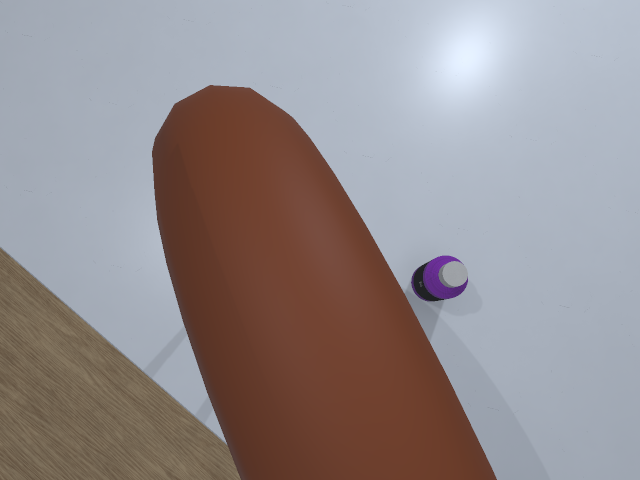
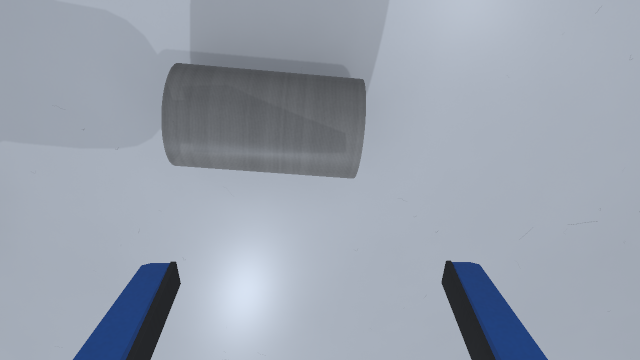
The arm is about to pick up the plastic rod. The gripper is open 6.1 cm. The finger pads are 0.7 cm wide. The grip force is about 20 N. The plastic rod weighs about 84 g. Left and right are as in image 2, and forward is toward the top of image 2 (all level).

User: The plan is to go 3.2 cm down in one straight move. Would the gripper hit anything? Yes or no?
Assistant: No
